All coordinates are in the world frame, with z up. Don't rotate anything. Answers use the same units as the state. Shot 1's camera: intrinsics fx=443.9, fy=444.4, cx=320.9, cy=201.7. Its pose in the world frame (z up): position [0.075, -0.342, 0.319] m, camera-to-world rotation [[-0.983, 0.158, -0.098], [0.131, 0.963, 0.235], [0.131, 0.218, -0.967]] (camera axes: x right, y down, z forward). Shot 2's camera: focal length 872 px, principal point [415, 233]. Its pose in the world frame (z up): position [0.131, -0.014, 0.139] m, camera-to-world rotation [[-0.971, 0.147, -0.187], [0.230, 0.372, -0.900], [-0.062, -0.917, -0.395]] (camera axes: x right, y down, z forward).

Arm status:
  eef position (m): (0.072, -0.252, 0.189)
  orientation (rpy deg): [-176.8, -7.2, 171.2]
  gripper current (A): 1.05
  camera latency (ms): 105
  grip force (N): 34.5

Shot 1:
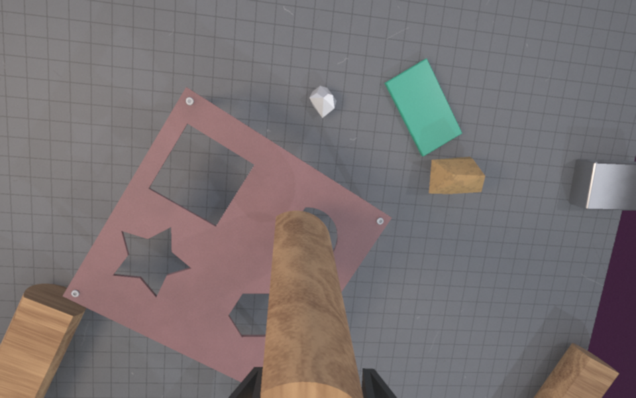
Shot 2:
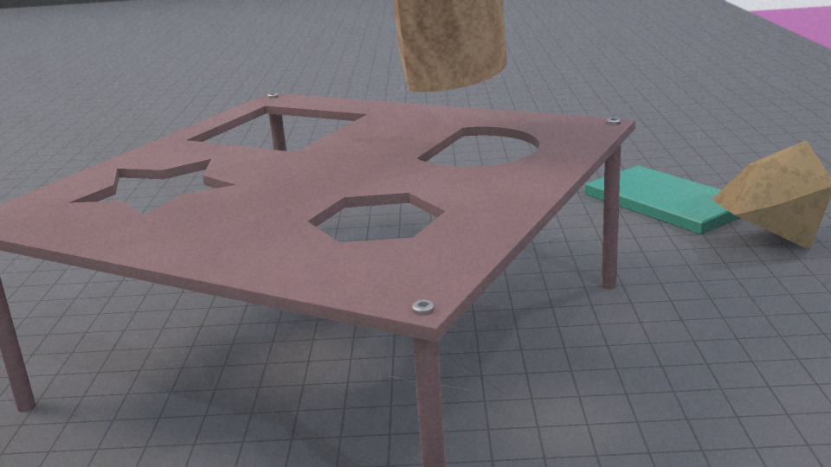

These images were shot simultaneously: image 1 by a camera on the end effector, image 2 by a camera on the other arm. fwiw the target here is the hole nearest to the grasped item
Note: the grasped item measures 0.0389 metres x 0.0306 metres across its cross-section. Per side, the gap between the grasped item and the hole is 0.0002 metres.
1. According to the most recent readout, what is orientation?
[-176.8, -7.2, 171.2]
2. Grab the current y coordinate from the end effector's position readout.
-0.252 m
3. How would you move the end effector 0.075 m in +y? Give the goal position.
(0.072, -0.177, 0.189)
